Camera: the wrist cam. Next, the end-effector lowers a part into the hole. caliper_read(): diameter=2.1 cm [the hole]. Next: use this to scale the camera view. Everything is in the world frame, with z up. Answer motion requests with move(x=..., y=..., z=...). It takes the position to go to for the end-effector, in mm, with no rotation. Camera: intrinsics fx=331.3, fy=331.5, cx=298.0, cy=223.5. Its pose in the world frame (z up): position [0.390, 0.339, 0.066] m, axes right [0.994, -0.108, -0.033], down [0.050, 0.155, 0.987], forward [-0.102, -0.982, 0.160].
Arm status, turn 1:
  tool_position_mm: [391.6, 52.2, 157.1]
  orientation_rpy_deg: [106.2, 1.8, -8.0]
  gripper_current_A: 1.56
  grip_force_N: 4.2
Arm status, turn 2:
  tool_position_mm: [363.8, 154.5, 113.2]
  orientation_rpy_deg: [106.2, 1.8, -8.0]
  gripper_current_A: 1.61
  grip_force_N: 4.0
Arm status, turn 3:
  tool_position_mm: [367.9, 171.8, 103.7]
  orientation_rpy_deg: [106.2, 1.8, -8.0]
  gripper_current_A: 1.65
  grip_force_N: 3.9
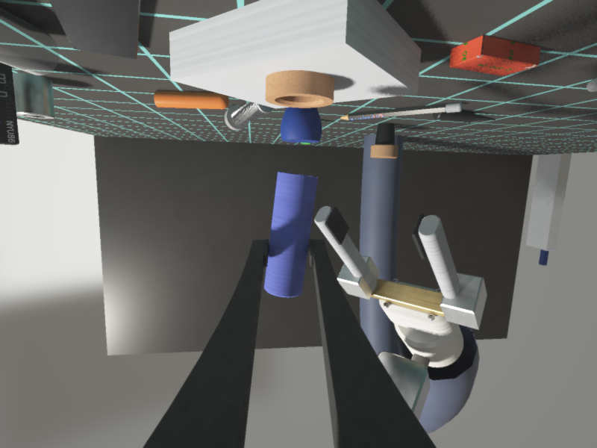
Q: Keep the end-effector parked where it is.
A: move(x=367.9, y=171.8, z=103.7)
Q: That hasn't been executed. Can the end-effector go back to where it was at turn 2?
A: move(x=363.8, y=154.5, z=113.2)
